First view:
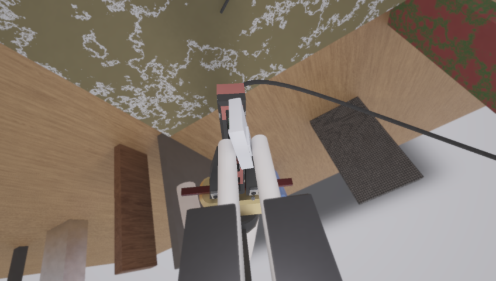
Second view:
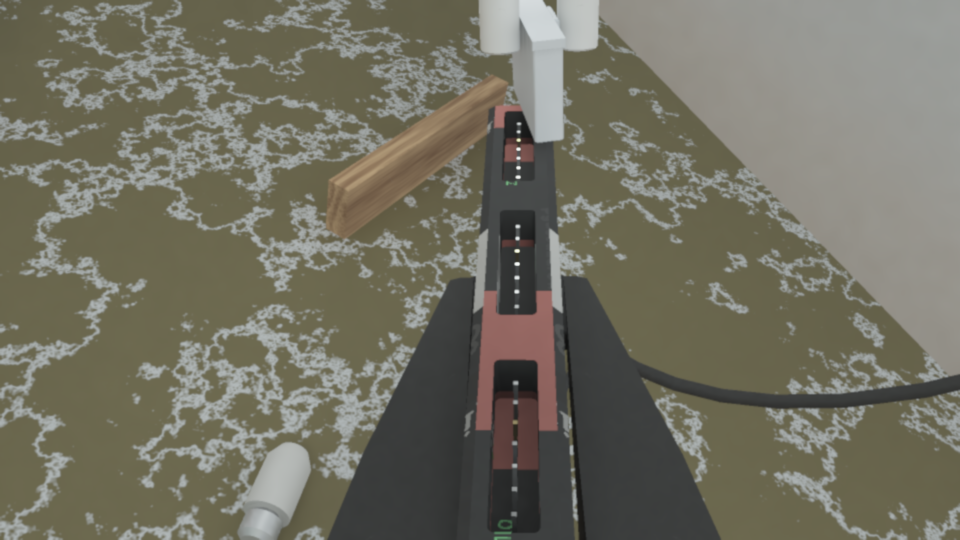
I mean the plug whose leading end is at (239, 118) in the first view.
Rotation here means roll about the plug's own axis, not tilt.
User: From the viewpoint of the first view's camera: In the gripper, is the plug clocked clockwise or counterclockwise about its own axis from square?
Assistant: Counterclockwise
